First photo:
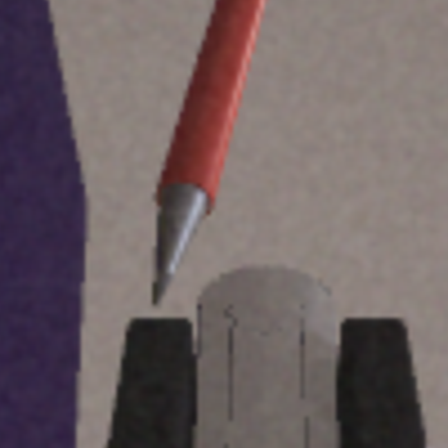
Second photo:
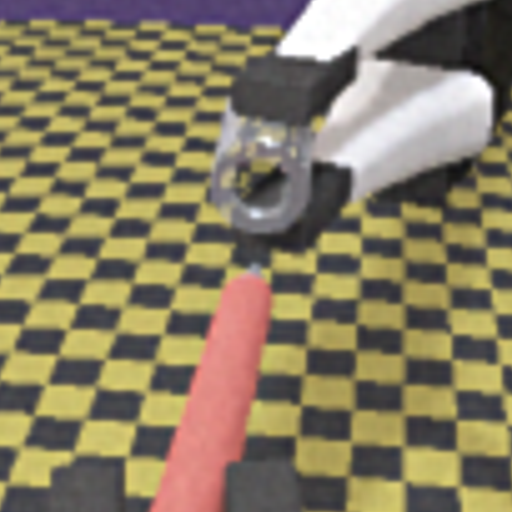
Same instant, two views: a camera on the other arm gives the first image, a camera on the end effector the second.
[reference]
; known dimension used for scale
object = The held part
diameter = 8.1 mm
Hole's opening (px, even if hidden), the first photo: (266, 305)
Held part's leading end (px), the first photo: (155, 304)
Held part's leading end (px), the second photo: (257, 264)
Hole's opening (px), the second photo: (260, 188)
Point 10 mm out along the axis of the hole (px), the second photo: (257, 212)
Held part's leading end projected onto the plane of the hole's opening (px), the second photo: (257, 263)
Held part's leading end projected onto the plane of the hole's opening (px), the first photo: (155, 307)

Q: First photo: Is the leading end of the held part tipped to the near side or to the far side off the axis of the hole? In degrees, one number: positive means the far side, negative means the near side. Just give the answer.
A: -2

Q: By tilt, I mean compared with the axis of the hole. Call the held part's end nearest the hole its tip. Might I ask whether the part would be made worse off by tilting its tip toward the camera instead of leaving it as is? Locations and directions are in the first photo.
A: Yes

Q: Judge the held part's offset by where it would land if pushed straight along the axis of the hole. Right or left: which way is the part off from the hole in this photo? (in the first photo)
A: It's off to the left.

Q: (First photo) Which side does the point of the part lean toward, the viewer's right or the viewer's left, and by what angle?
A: The viewer's left, 9°

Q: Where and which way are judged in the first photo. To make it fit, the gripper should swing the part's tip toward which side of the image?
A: Right

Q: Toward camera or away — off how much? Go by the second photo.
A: 13.9 mm away from the camera.
